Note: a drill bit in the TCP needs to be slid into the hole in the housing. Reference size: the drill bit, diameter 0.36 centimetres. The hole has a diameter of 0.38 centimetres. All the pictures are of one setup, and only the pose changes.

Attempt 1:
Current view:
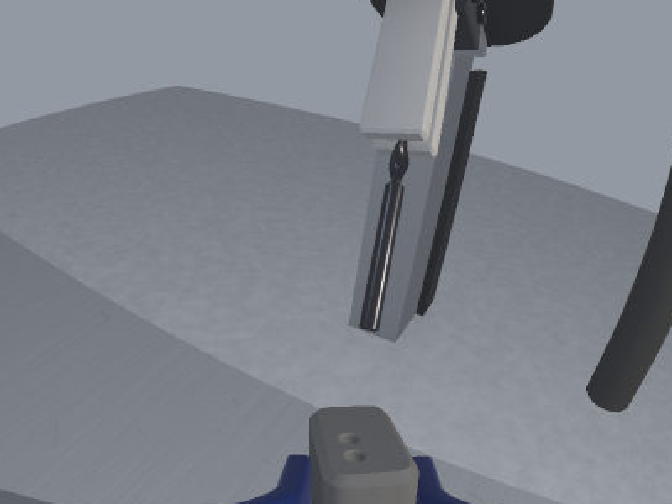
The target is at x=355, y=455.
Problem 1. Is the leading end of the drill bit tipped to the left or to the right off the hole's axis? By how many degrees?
7.8° left

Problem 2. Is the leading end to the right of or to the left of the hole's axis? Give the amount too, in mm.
1.3 mm right

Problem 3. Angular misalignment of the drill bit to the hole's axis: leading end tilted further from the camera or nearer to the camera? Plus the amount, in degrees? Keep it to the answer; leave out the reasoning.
17.0° nearer
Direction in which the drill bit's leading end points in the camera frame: [-0.18, 0.97, -0.15]

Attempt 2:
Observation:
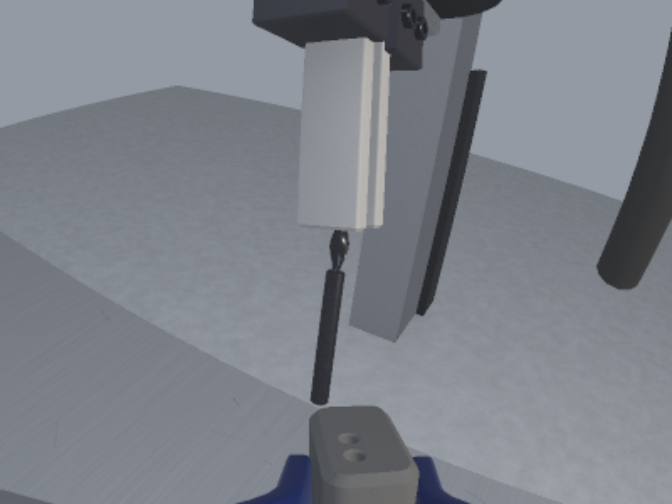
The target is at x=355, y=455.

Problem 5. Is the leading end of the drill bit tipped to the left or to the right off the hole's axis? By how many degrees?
5.4° left

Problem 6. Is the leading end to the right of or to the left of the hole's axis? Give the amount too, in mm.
7.3 mm left

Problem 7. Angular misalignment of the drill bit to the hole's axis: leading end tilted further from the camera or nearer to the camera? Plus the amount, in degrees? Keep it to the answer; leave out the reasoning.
3.9° nearer
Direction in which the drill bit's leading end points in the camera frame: [-0.14, 0.99, 0.07]

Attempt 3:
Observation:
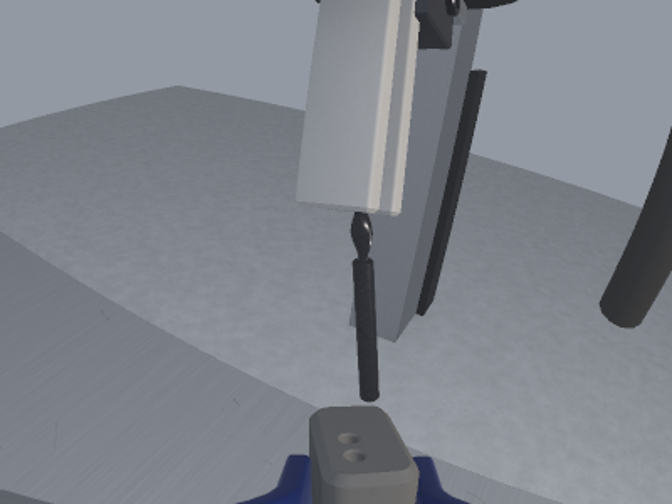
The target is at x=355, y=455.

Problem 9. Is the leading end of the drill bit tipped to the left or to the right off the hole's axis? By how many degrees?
5.2° right

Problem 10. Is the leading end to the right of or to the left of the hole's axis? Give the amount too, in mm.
2.2 mm right

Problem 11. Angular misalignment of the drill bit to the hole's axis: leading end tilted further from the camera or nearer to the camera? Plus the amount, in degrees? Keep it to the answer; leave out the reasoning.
6.2° further
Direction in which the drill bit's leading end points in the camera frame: [0.04, 0.97, 0.25]

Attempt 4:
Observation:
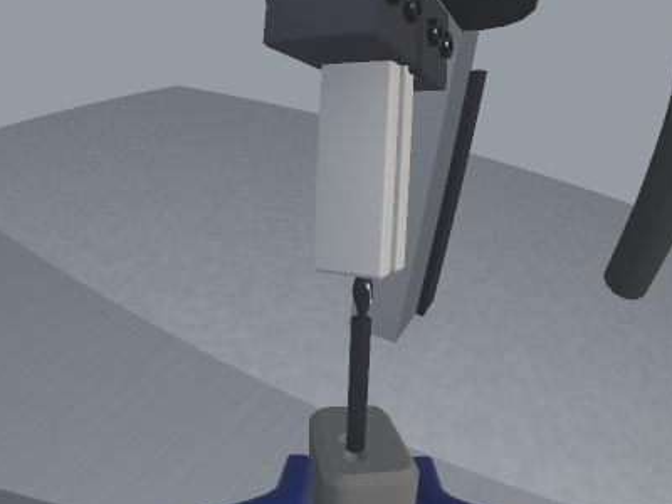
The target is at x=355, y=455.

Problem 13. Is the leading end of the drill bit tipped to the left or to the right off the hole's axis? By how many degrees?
0.0°

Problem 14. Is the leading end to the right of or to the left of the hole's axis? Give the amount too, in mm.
0.0 mm

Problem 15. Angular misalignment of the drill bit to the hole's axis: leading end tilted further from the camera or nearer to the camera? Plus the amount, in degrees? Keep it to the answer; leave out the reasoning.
0.0°
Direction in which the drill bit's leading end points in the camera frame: [-0.05, 0.99, 0.15]

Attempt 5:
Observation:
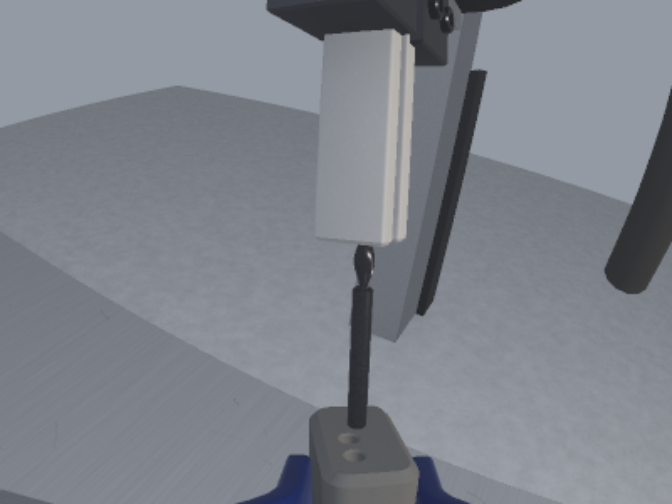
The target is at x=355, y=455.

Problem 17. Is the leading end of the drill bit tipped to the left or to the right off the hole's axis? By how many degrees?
0.0°

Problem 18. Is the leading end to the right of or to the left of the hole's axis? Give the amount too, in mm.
0.0 mm

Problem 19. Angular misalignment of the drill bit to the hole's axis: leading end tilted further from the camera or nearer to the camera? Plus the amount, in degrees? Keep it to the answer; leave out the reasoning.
0.0°
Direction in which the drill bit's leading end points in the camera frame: [-0.05, 0.99, 0.15]

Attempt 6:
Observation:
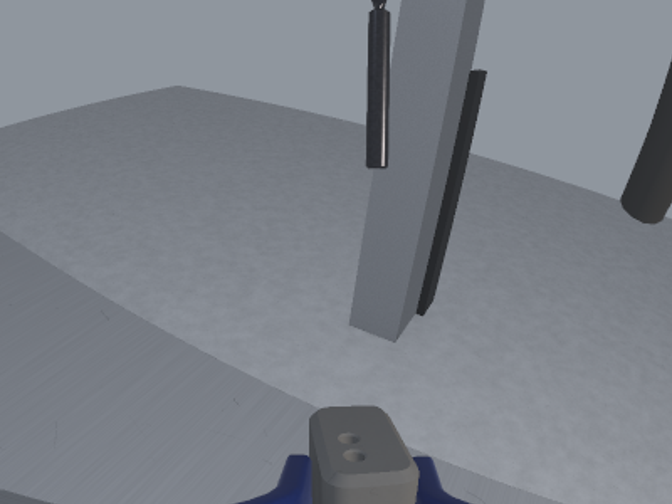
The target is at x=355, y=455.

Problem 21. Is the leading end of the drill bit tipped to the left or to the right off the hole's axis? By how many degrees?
1.8° right

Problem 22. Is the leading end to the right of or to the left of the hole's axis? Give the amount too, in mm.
1.4 mm right

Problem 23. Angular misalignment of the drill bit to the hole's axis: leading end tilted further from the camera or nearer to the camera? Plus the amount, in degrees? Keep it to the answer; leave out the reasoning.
0.8° nearer
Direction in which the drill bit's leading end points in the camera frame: [-0.02, 0.99, 0.13]

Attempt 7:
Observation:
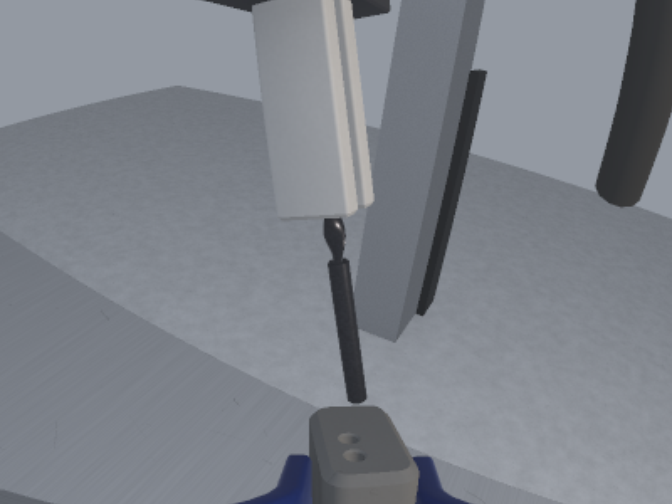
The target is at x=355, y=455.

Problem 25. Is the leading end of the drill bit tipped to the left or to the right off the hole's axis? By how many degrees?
9.2° right

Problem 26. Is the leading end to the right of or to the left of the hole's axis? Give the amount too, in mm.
0.0 mm

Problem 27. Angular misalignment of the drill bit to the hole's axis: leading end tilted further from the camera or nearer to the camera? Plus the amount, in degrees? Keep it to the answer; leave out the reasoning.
6.2° further
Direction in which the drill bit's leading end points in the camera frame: [0.11, 0.96, 0.25]

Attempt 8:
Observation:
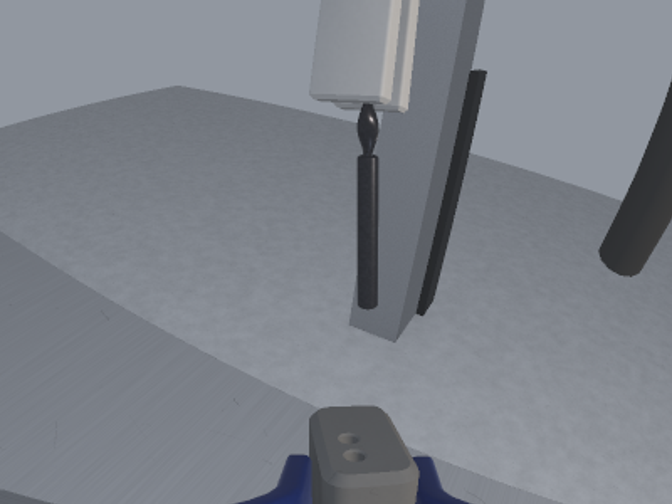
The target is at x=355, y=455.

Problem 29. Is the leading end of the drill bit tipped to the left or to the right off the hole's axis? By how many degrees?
2.6° right

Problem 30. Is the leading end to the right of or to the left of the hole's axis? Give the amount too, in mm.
1.0 mm right

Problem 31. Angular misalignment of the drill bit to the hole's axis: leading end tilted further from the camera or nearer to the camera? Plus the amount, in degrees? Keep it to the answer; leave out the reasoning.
6.8° further
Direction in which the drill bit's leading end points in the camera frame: [0.00, 0.96, 0.26]
